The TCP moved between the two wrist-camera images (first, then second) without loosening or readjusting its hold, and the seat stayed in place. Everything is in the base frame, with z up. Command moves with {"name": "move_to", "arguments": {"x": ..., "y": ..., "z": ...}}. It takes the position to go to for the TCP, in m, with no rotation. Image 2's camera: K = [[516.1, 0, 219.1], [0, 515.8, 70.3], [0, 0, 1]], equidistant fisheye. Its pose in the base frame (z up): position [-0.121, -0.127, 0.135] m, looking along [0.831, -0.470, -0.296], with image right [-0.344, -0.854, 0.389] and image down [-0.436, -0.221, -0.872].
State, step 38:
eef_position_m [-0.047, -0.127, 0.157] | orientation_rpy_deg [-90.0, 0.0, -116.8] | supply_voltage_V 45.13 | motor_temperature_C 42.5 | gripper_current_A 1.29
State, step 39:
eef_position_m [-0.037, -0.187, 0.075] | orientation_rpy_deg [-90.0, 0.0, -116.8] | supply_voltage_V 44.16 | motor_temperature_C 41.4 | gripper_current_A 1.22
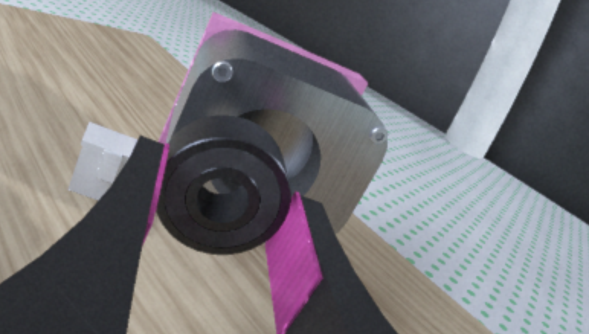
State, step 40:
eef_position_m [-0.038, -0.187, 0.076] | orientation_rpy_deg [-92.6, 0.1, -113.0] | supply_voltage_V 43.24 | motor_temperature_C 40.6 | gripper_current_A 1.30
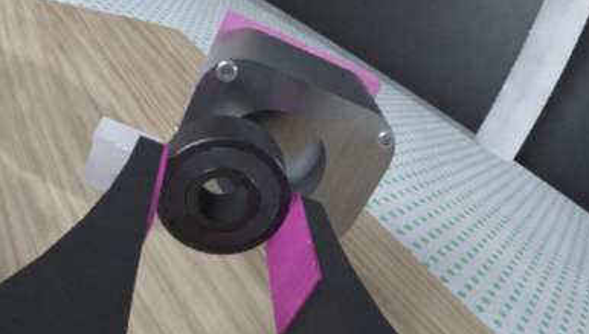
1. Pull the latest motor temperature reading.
40.6 C
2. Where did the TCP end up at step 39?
[-0.037, -0.187, 0.075]
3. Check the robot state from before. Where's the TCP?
[-0.038, -0.187, 0.076]
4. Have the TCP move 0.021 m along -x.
{"name": "move_to", "arguments": {"x": -0.059, "y": -0.187, "z": 0.076}}
